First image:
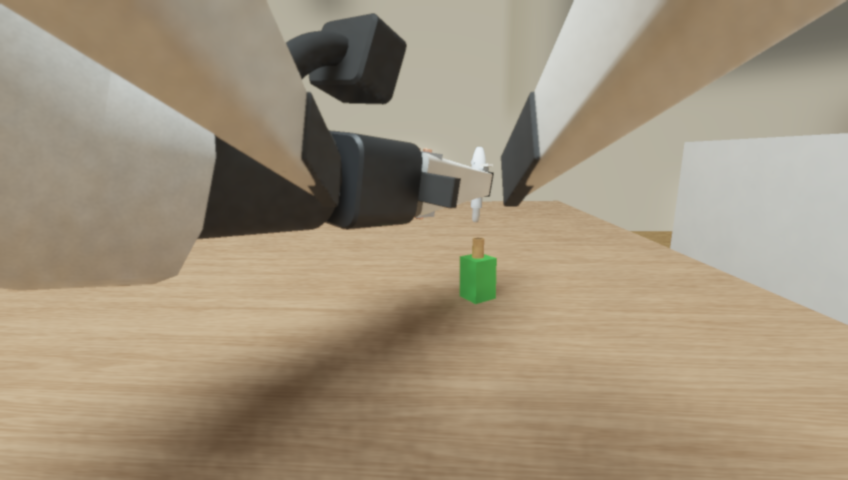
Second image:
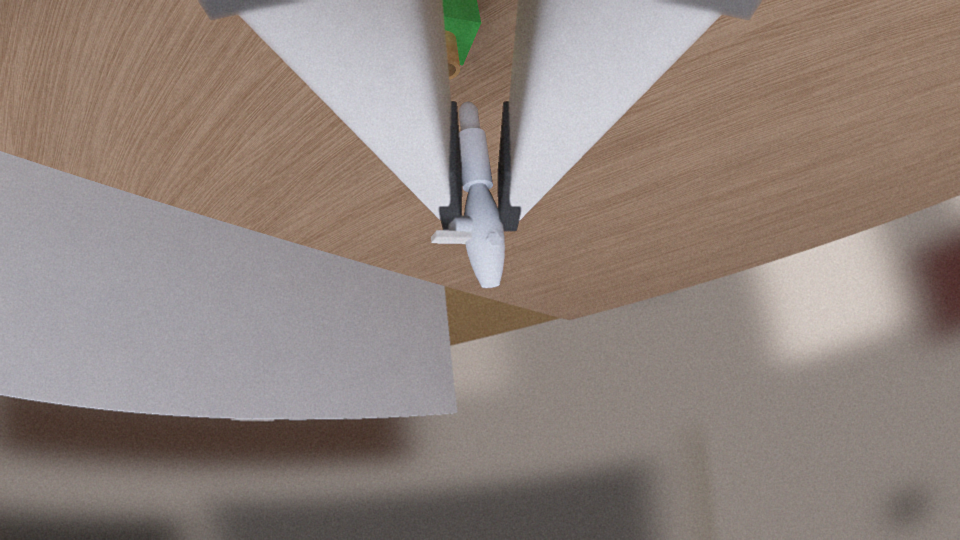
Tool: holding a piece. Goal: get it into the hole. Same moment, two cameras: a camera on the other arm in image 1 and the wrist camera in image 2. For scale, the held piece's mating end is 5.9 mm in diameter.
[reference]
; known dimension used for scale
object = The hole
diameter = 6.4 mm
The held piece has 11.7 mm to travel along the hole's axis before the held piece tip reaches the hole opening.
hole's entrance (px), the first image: (478, 238)
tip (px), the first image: (475, 222)
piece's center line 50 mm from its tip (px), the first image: (479, 156)
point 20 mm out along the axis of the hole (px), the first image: (478, 212)
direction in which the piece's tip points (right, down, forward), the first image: [-0.03, 0.99, 0.16]
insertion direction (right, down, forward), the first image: [0.02, 0.98, 0.22]
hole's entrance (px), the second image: (445, 70)
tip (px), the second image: (467, 105)
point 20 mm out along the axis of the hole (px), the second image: (450, 118)
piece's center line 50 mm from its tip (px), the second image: (487, 261)
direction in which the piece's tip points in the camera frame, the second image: [-0.12, -0.96, 0.25]
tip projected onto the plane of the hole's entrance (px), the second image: (463, 78)
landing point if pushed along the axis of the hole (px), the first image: (475, 236)
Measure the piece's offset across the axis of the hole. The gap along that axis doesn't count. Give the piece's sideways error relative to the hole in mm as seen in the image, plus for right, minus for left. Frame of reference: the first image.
-2.3 mm
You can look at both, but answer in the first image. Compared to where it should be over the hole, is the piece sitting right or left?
left
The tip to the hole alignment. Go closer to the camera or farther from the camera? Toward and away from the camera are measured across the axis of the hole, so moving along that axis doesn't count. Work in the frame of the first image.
closer
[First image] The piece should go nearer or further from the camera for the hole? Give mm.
Nearer, 6.8 mm.
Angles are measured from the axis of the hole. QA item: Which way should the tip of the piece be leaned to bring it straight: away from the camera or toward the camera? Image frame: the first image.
The tip should be leaned 4° away from the camera.
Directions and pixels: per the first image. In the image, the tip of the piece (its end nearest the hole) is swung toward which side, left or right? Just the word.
left
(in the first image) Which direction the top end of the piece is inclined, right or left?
It is inclined to the right.
